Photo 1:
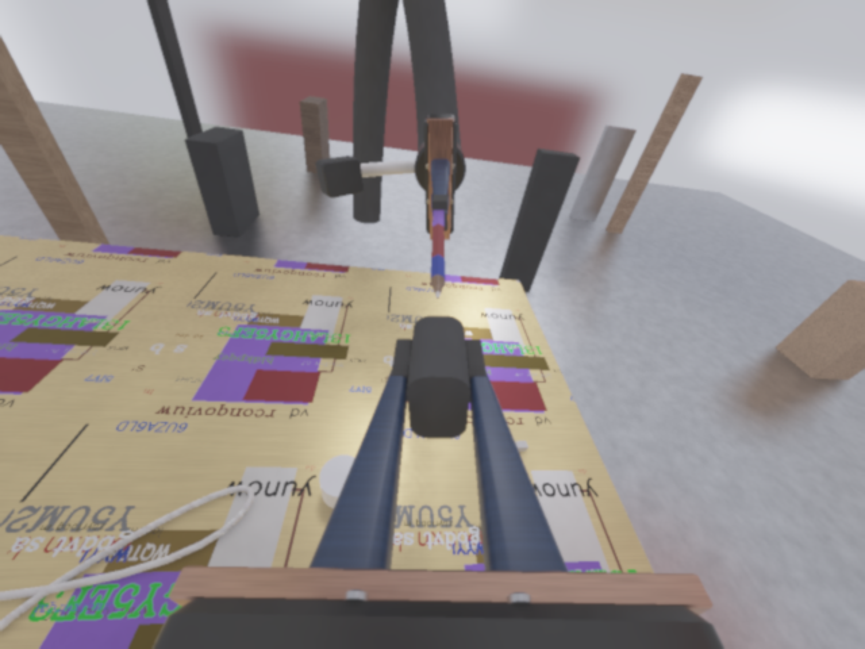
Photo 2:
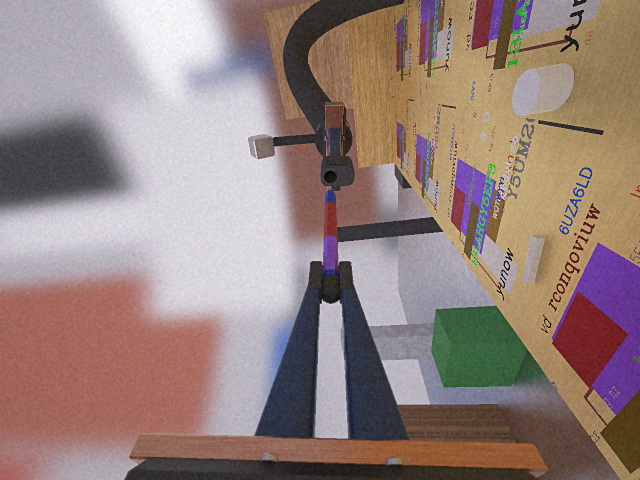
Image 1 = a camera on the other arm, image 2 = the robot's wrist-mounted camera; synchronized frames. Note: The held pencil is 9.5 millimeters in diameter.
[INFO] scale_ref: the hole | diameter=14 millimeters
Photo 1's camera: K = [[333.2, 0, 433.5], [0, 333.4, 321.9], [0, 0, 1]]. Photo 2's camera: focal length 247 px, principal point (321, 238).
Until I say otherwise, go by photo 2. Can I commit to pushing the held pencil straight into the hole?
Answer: Yes. It's lined up and straight, so guide it straight in.
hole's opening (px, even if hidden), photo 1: (439, 333)
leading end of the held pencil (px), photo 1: (437, 298)
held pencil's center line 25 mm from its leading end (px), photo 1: (437, 274)
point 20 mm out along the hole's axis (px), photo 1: (439, 307)
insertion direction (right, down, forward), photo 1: [-0.01, 0.61, -0.79]
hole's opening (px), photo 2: (330, 176)
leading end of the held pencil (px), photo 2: (330, 186)
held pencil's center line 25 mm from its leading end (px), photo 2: (330, 198)
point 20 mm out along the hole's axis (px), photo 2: (330, 184)
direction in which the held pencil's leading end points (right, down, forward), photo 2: [0.03, -0.58, 0.82]
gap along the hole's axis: 28 mm
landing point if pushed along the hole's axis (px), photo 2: (330, 176)
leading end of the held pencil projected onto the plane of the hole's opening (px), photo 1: (437, 333)
